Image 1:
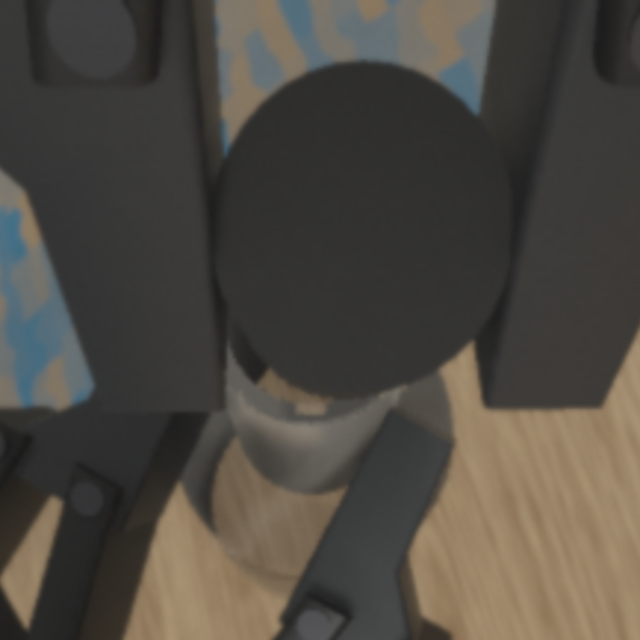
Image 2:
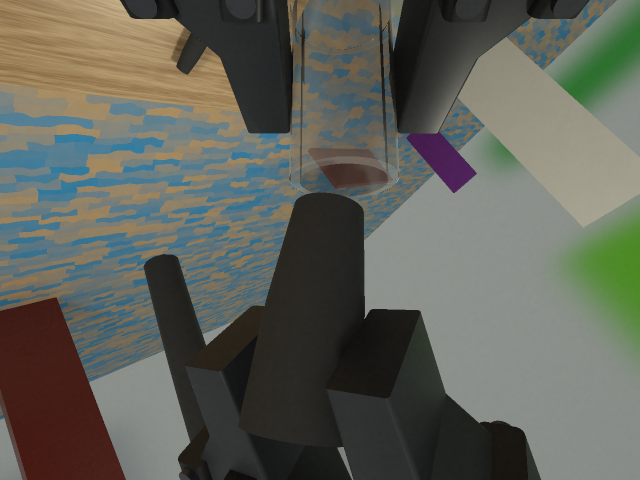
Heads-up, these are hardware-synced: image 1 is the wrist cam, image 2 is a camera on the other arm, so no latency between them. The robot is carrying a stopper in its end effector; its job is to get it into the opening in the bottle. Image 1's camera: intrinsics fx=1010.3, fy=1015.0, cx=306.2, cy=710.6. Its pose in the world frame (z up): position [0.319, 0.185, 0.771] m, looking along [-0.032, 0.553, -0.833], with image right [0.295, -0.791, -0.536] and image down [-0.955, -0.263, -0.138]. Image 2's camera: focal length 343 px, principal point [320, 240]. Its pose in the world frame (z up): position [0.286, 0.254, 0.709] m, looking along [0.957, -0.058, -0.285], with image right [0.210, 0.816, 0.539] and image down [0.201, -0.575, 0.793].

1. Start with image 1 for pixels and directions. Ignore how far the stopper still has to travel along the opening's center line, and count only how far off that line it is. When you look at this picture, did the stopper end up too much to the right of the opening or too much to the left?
right
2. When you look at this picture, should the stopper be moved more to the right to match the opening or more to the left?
left
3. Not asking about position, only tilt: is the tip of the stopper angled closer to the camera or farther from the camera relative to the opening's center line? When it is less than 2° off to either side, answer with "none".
farther
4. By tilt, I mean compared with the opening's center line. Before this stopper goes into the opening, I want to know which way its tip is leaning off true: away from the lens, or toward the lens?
Away from the lens
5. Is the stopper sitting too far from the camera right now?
No
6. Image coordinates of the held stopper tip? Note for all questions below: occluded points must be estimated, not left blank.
[333, 316]
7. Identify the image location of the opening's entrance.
[310, 317]
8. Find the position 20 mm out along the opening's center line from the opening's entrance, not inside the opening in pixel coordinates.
[308, 242]
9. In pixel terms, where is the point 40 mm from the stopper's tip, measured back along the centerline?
[359, 242]
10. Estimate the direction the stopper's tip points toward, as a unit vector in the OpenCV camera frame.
[-0.02, -0.25, 0.97]
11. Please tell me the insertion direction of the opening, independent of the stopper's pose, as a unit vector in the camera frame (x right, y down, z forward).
[0.01, -0.03, 1.00]
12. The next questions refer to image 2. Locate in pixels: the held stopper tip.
[328, 210]
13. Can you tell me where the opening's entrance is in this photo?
[343, 182]
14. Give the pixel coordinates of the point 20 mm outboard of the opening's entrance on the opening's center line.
[345, 270]
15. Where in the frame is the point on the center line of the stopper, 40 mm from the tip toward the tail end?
[300, 410]
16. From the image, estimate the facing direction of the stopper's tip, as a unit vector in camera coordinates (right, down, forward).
[0.13, -0.92, 0.37]
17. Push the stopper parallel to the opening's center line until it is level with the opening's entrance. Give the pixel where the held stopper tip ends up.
[328, 180]
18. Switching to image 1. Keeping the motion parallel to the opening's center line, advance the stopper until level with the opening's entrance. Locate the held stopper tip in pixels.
[332, 338]
